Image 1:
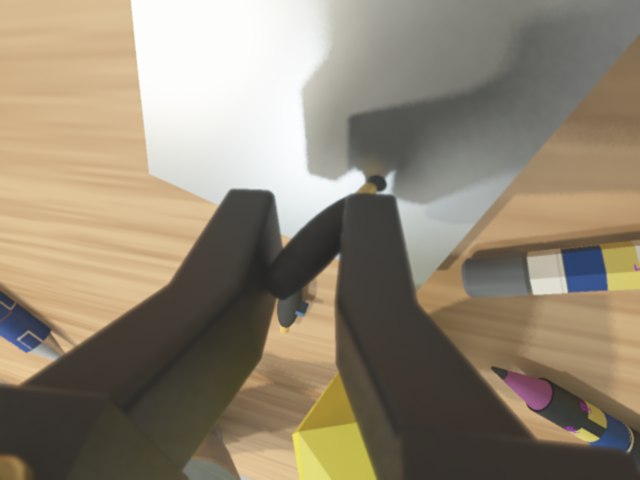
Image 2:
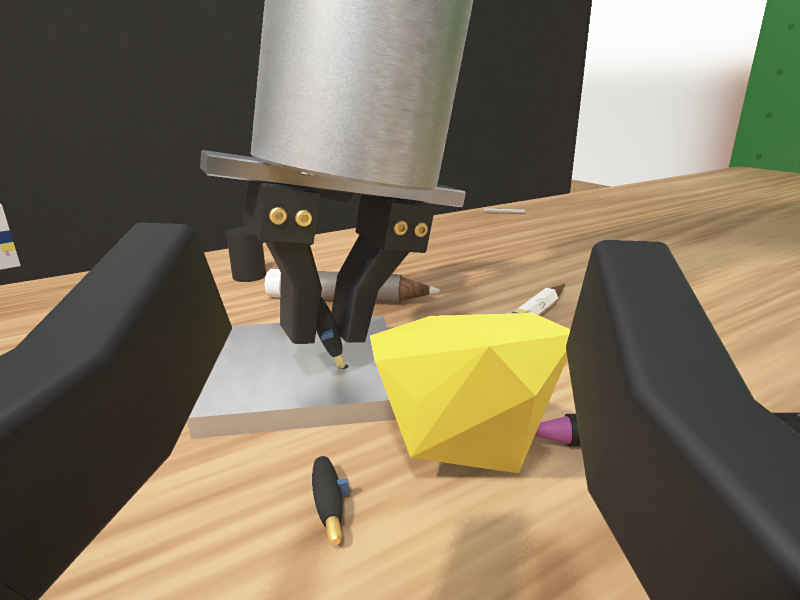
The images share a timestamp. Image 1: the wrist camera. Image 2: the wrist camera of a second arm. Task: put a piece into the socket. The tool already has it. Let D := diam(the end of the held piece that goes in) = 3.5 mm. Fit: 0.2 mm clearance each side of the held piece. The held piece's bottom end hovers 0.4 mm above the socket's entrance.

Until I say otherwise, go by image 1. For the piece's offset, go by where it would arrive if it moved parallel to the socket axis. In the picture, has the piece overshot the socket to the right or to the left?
It has overshot to the left.
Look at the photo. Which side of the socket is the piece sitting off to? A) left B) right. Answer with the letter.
A
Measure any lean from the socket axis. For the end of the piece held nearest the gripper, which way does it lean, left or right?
left
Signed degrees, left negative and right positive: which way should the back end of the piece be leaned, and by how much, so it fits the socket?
+15°
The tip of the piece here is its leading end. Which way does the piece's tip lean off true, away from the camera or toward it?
Toward
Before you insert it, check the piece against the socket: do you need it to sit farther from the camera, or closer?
Closer
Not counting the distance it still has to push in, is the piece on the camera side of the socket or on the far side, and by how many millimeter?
On the far side, 1 mm.
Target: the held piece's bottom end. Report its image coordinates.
[371, 187]
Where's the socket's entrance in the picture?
[376, 183]
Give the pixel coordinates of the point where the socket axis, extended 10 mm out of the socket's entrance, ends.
[364, 214]
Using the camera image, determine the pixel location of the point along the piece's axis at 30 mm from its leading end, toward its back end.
[277, 285]
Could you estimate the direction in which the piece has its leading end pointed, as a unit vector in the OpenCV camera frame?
[0.57, -0.59, 0.57]
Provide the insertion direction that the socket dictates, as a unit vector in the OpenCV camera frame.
[0.32, -0.66, 0.68]
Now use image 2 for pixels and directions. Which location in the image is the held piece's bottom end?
[342, 366]
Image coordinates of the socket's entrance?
[343, 366]
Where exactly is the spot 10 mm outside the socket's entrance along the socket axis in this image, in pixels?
[342, 343]
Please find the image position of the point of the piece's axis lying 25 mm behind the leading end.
[321, 313]
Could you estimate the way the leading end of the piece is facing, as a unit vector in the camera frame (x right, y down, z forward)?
[0.25, 0.83, 0.49]
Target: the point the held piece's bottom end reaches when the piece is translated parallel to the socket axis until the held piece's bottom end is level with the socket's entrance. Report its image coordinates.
[342, 367]
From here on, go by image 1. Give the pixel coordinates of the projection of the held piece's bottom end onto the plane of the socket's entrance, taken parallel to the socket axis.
[372, 186]
